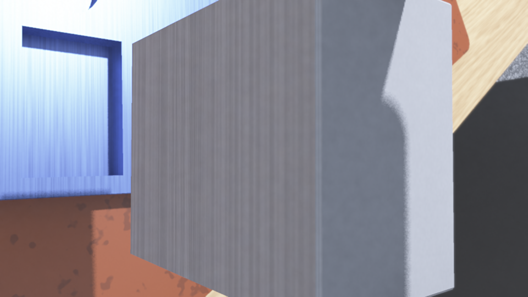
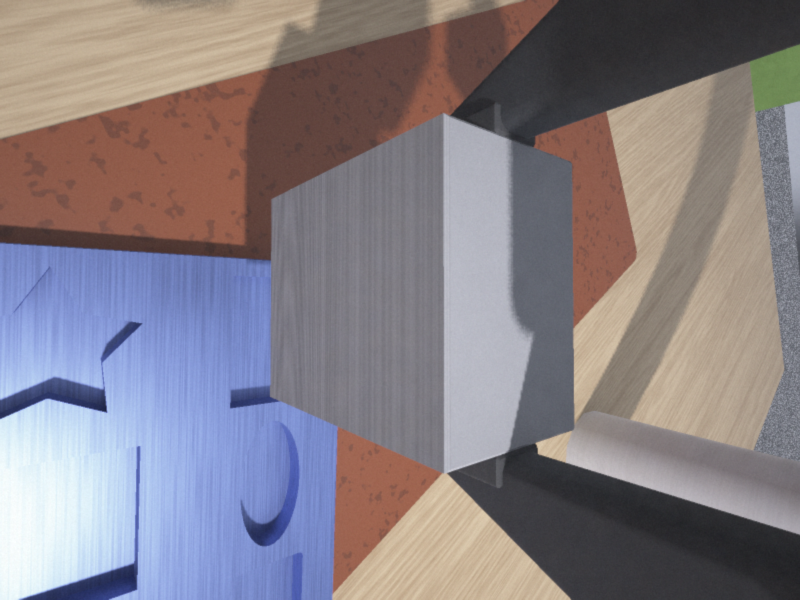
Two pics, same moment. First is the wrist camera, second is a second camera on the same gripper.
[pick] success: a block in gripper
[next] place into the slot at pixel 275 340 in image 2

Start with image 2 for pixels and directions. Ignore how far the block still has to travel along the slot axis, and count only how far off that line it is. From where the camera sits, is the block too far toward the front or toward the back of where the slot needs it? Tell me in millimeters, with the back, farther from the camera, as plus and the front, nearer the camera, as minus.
-15 mm
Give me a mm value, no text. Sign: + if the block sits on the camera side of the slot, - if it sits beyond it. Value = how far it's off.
15
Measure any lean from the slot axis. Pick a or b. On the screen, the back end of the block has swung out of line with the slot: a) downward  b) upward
b
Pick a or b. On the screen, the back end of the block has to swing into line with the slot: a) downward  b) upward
a
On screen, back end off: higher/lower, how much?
Higher, 3°
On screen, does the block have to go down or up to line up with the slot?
Down
